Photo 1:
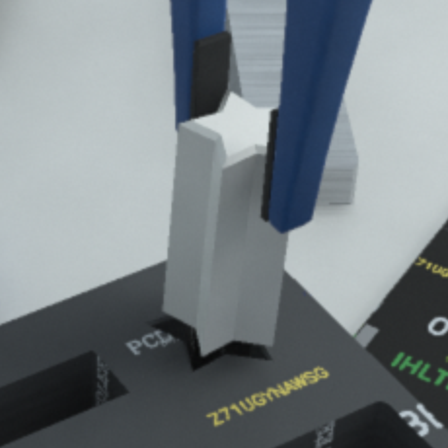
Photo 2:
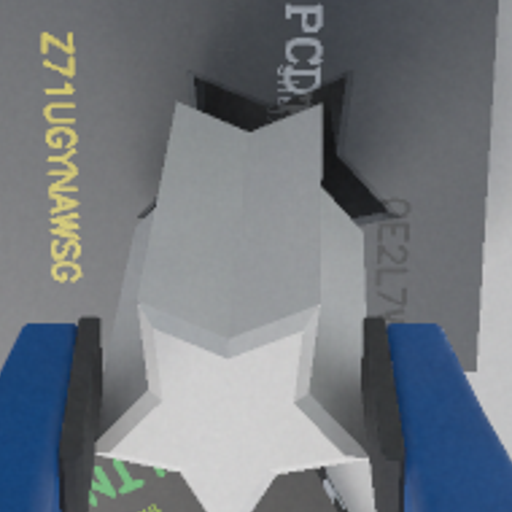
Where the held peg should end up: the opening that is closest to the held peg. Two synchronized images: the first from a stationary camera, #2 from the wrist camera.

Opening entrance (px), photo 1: (215, 327)
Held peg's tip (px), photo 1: (223, 320)
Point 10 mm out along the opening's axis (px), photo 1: (218, 289)
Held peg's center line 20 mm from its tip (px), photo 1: (232, 243)
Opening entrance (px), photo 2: (269, 177)
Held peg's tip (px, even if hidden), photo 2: (249, 191)
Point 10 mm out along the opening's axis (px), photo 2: (271, 215)
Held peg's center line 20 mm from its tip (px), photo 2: (241, 274)
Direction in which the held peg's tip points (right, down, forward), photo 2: [0.04, -0.45, 0.89]
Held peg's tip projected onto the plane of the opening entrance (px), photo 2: (249, 178)
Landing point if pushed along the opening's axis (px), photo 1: (222, 333)
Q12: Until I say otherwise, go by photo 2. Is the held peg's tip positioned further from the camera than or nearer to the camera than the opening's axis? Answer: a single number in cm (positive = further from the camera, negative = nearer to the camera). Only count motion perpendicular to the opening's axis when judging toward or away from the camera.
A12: +0.01
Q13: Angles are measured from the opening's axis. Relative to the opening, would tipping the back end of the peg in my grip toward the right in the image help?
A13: Yes
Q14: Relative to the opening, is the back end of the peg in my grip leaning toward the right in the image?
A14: No
